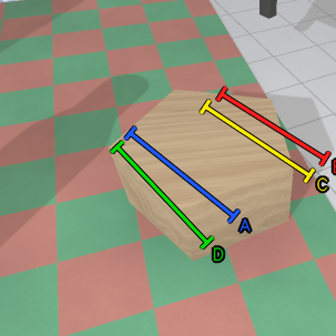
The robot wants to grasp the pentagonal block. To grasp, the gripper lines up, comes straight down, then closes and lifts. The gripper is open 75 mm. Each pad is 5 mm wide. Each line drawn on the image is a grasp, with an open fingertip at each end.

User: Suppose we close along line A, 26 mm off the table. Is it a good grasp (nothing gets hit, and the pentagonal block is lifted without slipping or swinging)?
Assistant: Yes.
